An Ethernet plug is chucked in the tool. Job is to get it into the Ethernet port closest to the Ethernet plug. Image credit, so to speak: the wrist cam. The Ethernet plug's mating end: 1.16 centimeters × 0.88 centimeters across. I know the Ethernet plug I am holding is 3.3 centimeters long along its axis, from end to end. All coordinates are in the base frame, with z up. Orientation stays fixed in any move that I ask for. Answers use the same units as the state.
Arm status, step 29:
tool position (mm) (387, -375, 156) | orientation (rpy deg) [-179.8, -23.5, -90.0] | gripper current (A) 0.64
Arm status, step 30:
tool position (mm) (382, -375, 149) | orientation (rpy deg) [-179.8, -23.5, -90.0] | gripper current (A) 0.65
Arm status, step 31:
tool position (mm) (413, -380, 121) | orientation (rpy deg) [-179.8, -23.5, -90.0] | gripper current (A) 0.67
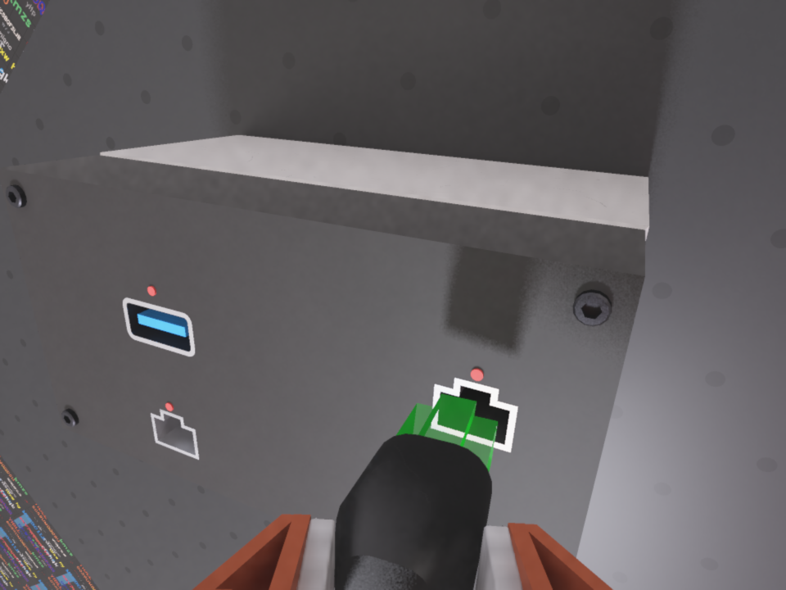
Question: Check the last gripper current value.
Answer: 0.67 A
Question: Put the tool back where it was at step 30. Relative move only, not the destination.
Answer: (-31, 5, 28)
